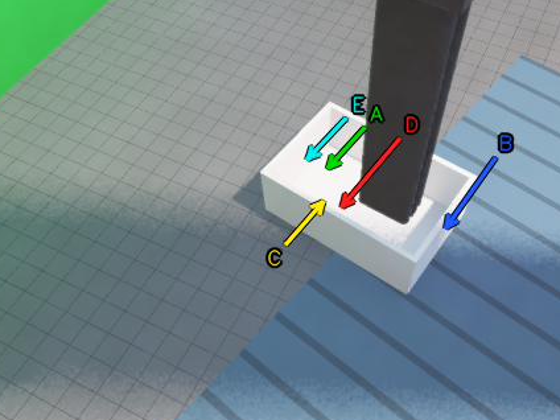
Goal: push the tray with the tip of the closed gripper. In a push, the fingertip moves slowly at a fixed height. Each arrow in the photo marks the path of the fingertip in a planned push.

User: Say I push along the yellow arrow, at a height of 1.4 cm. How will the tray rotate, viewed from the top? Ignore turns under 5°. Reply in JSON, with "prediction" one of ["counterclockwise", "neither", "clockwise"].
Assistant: {"prediction": "clockwise"}
